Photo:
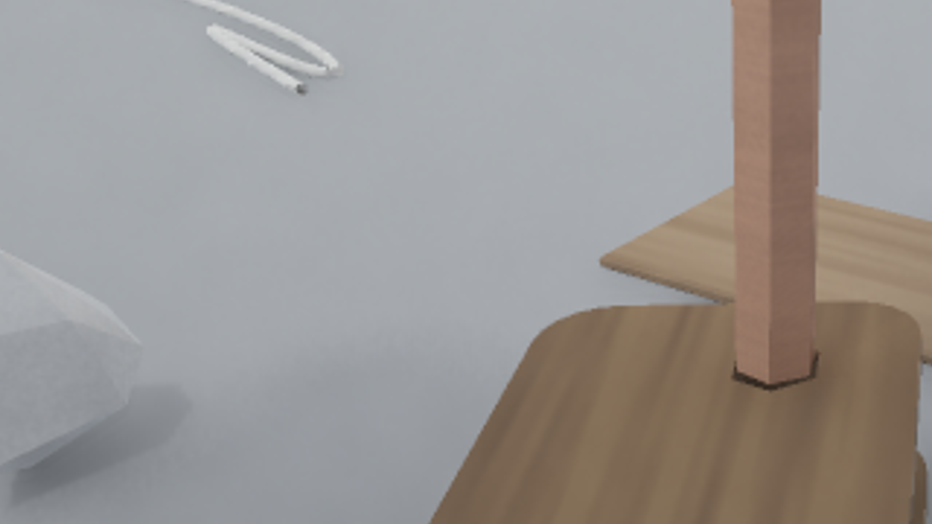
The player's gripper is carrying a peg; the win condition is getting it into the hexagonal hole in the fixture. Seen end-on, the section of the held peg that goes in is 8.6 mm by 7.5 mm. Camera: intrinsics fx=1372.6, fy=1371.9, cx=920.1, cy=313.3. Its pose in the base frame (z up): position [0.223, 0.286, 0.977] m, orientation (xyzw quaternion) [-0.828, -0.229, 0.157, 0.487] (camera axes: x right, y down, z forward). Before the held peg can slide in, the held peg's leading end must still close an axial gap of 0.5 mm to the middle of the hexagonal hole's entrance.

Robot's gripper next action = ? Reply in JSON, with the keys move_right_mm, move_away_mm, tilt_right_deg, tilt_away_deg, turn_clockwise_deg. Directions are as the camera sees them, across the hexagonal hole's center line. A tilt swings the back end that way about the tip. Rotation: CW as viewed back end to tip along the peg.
{"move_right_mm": 0.1, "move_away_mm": 0.2, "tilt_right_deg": -5, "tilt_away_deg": 1, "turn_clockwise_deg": -1}
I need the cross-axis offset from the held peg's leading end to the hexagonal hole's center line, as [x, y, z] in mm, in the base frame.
[0.0, 0.2, 0.0]
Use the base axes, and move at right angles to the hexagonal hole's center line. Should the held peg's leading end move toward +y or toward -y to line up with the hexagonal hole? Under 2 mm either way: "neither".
neither
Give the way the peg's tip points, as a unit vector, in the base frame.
[-0.08, -0.04, -1.00]
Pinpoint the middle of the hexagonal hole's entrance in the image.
(777, 365)
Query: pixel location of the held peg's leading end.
(775, 362)
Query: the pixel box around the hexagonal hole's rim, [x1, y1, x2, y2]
[735, 344, 817, 388]
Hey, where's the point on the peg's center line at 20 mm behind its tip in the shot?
(776, 184)
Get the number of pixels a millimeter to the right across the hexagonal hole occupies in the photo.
9.7
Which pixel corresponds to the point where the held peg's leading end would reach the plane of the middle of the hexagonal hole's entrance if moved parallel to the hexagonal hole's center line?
(776, 366)
